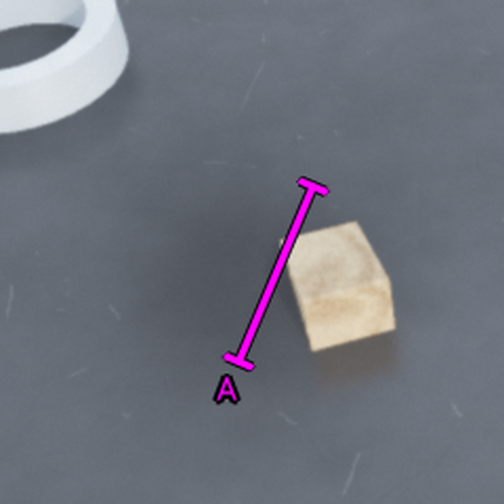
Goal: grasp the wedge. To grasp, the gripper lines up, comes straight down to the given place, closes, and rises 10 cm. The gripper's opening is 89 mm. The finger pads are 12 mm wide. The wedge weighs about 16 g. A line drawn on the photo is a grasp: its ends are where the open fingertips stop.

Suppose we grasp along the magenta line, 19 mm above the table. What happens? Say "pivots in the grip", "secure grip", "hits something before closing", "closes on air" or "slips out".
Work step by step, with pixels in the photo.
Open fingertips: [238, 361] and [313, 186]
Way in: clear.
Between the pads: nothing. They close 2 mm short of it.
Answer: closes on air
